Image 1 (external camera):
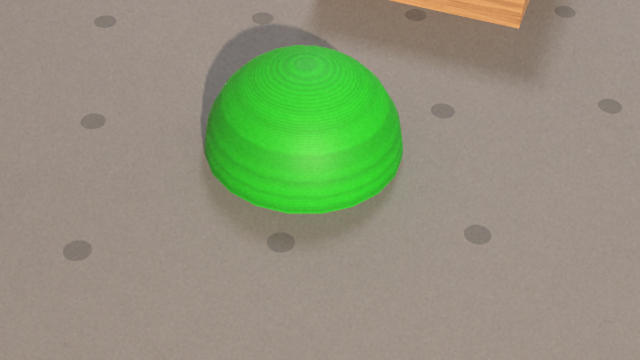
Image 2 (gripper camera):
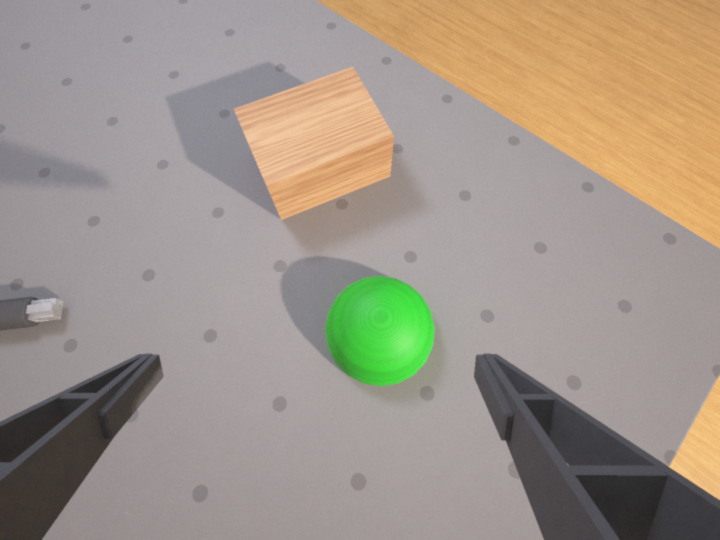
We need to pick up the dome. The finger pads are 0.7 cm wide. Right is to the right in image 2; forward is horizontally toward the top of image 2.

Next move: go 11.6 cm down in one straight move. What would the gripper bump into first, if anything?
Nothing
